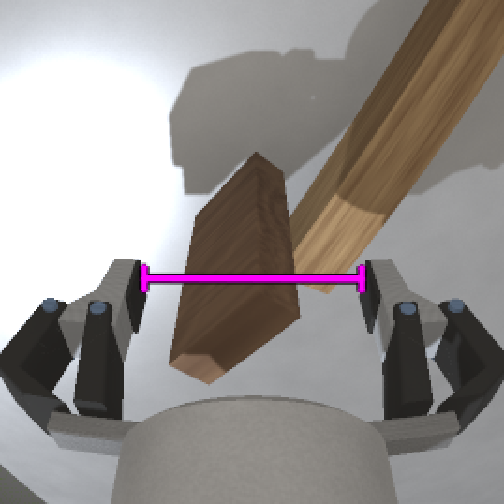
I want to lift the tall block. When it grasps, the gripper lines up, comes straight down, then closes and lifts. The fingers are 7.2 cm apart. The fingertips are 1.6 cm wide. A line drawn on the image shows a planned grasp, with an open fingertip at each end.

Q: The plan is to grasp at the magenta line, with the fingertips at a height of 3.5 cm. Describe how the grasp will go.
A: It's held firmly, and lifts cleanly.
